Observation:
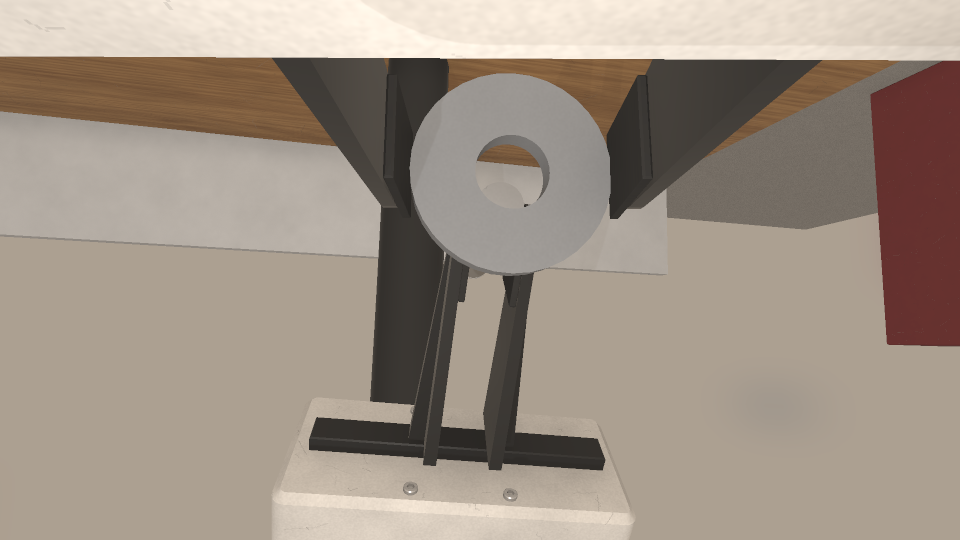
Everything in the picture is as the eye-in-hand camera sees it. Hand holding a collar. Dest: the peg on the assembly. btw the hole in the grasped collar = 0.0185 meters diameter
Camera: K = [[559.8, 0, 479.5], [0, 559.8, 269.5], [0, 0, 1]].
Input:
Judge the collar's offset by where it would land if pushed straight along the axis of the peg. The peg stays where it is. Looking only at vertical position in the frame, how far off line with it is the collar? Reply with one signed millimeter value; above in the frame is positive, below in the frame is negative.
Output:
+3 mm

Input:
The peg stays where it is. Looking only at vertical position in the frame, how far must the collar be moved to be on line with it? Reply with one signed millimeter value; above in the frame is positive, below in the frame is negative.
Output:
-3 mm

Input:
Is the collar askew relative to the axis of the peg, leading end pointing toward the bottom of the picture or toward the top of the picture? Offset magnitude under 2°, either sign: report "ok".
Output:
ok

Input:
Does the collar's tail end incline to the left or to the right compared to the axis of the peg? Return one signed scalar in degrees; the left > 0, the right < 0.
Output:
-2.6

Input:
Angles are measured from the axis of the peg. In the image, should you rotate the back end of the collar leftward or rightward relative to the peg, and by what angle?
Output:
Leftward, 2.6°
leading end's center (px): (507, 179)
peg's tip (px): (500, 205)
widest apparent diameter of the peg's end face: 47 px
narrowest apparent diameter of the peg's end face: 46 px
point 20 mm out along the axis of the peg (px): (509, 187)
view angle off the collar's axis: 17.6°
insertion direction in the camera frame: [-0.07, 0.10, 0.99]

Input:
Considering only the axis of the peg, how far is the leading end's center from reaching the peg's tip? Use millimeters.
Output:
Unclear when looking along the axis: probably 13 to 30 mm. A look from the side would settle it.
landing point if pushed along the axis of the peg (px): (501, 193)
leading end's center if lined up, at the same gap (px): (507, 191)
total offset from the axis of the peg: 3 mm
